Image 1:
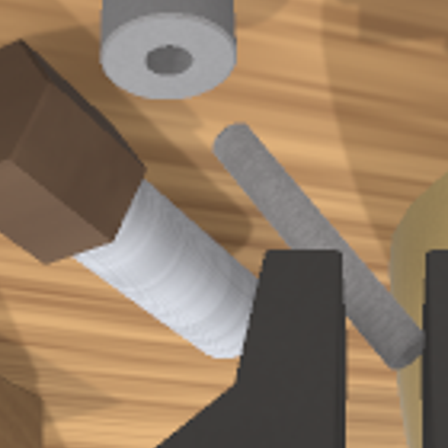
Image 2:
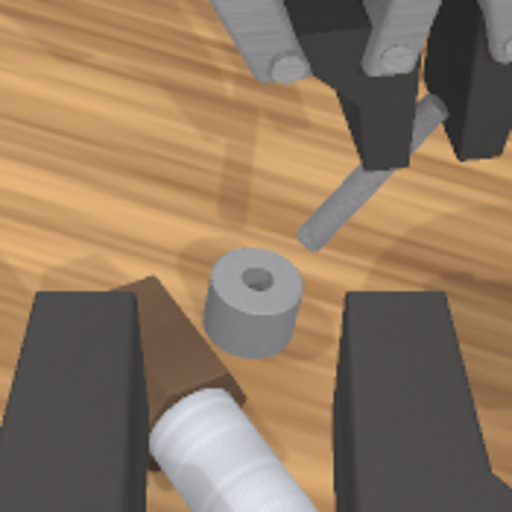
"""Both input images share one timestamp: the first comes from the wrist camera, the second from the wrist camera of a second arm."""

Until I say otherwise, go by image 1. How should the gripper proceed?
Swing the gripped peg's rear end 29° left and 4° to the far side, pivoting on its tip. Shift the gripped peg 6.1 mm left and 1.2 mm to the near side. Then push it straight in.
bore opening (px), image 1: (168, 60)
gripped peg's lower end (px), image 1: (229, 137)
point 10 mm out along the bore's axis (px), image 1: (171, 135)
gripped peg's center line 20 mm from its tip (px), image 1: (339, 270)
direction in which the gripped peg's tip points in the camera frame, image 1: [-0.60, -0.65, 0.47]
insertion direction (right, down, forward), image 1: [-0.13, -0.81, 0.57]
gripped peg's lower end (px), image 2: (306, 241)
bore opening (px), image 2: (257, 279)
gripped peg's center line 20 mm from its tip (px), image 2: (389, 155)
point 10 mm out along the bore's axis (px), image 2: (267, 233)
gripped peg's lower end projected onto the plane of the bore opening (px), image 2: (296, 285)
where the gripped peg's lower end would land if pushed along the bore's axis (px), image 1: (224, 65)
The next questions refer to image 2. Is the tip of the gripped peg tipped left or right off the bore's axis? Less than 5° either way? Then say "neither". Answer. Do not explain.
left
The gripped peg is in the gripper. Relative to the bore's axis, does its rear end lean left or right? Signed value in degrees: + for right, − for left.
27
